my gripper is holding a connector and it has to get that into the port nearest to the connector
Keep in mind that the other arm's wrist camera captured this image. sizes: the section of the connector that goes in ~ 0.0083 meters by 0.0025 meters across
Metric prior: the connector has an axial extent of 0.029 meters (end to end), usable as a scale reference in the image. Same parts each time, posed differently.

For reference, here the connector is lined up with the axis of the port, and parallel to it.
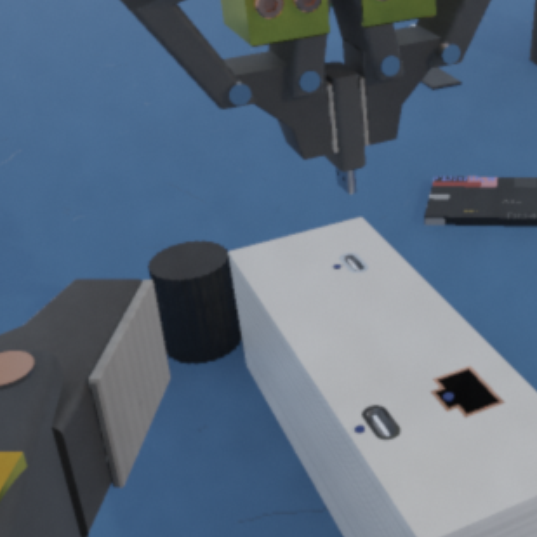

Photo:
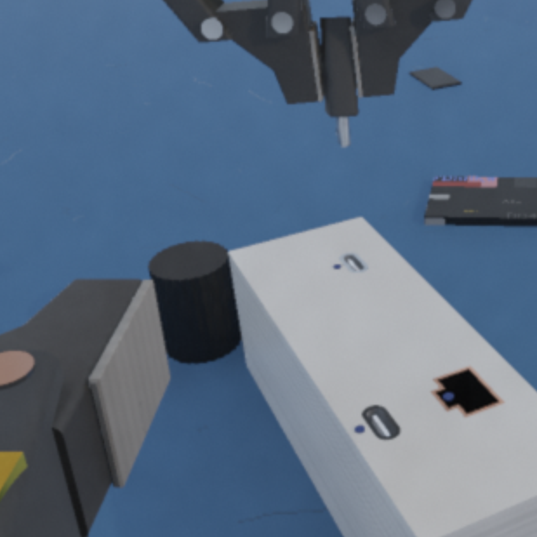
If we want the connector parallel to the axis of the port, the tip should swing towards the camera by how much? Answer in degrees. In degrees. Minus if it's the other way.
-15
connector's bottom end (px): (344, 144)
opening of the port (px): (353, 262)

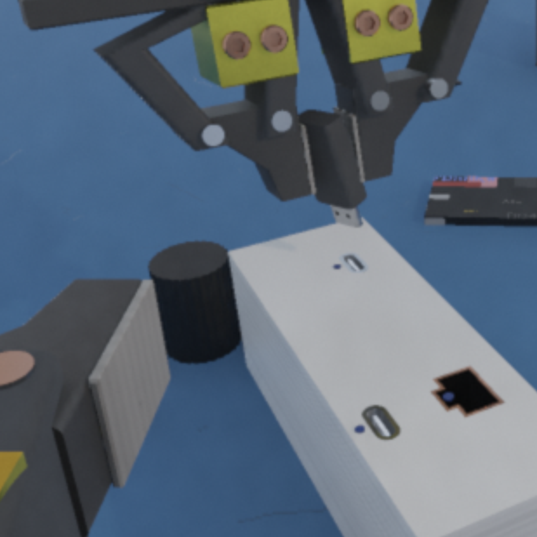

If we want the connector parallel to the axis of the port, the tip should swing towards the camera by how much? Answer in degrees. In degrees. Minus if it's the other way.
4
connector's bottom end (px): (349, 223)
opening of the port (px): (353, 262)

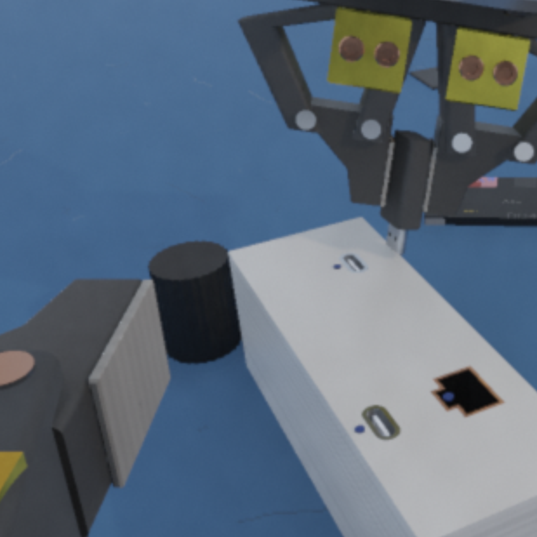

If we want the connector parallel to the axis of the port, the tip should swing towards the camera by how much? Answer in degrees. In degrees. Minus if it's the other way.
-11
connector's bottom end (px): (395, 249)
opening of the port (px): (353, 262)

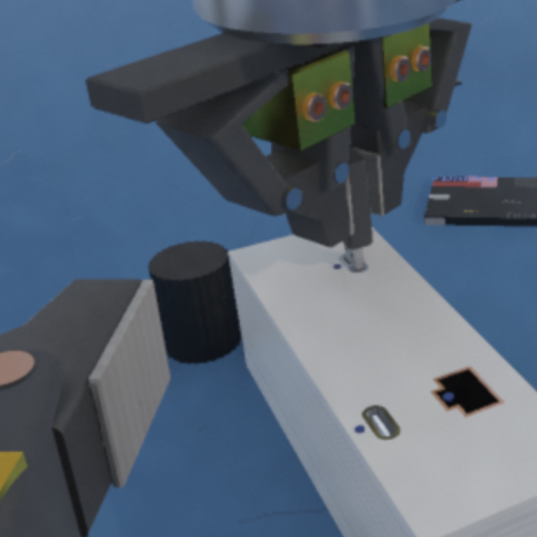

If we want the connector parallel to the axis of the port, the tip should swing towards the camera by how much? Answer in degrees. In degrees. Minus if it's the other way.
0
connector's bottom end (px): (354, 262)
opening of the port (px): (353, 262)

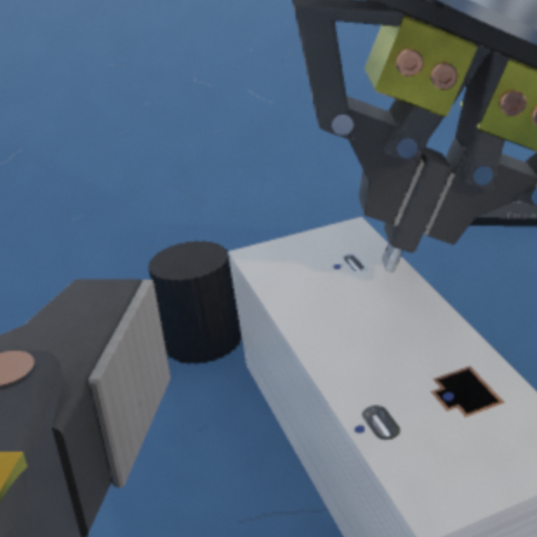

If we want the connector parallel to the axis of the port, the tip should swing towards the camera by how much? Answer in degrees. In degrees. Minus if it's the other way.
-7
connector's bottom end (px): (387, 265)
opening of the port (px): (353, 262)

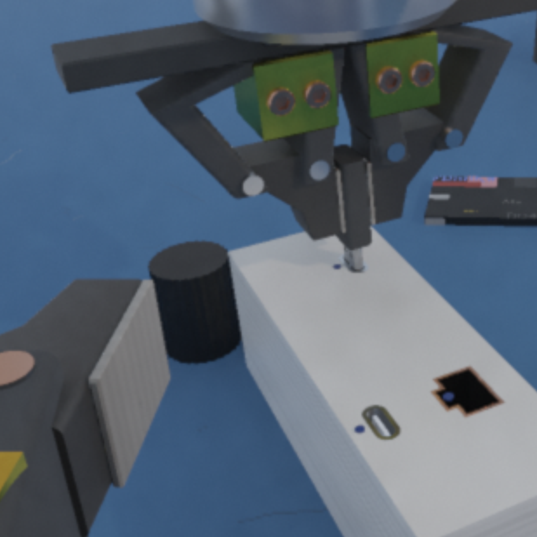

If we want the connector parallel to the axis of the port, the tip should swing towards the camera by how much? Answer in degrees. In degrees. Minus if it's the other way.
0
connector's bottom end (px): (353, 262)
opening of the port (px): (353, 262)

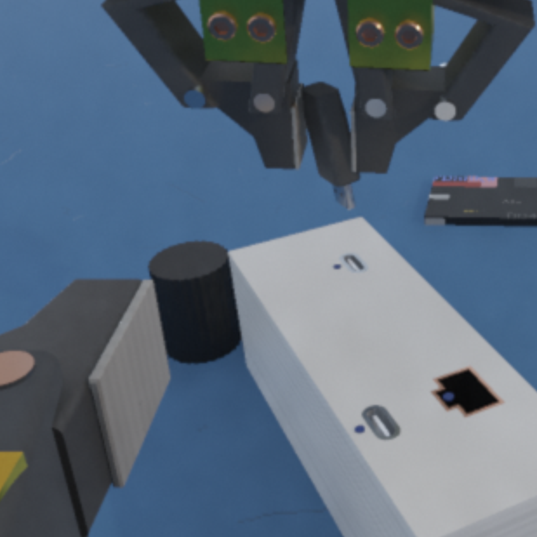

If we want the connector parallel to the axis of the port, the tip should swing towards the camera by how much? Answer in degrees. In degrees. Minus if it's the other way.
-4
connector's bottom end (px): (346, 203)
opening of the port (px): (353, 262)
